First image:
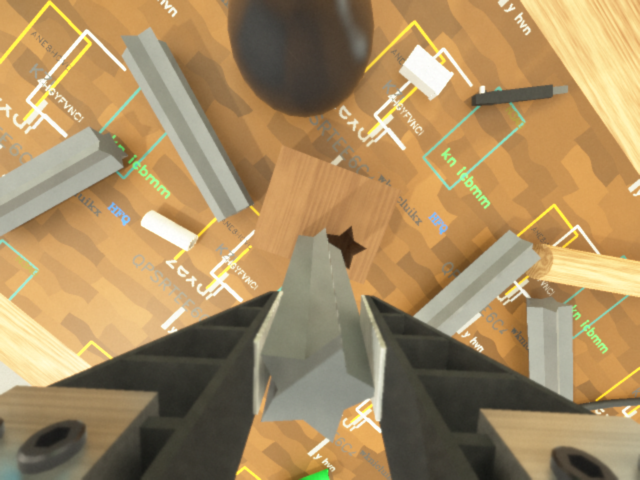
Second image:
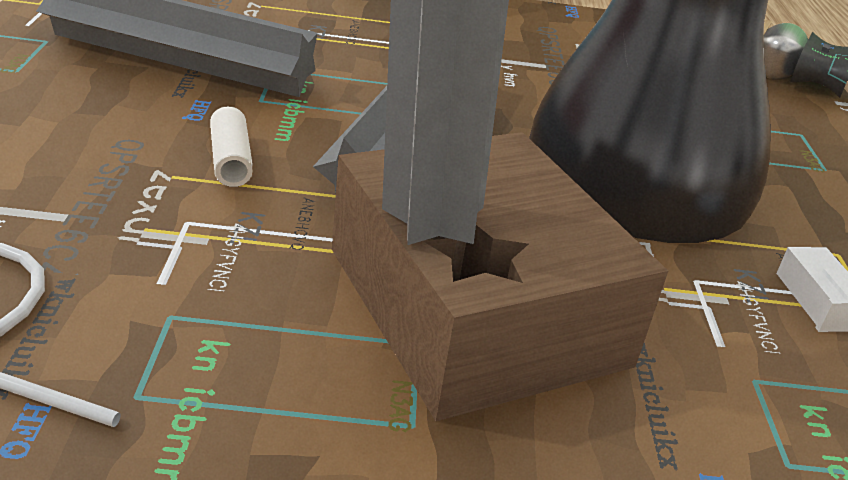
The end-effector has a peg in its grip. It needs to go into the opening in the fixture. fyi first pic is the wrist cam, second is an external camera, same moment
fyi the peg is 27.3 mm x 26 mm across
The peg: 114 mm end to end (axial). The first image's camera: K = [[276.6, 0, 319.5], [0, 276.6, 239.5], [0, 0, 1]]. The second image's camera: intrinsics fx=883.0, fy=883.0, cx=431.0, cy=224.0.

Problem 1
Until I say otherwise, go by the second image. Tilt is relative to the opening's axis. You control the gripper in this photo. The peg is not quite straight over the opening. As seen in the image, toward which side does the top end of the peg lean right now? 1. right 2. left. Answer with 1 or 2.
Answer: 2

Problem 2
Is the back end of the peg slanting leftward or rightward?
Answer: It slants leftward.

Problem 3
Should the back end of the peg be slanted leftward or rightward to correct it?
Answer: It should be slanted rightward.

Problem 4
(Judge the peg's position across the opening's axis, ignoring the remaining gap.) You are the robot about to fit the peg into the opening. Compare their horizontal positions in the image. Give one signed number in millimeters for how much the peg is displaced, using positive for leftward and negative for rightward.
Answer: +13 mm

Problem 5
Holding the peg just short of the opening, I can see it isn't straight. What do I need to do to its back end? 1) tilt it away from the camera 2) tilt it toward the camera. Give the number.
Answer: 1

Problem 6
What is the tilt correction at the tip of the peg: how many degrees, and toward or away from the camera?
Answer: 2° toward the camera

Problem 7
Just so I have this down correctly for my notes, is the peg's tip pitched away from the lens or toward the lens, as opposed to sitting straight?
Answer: Away

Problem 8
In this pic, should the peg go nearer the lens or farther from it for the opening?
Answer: Nearer

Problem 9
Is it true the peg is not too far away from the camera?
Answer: No
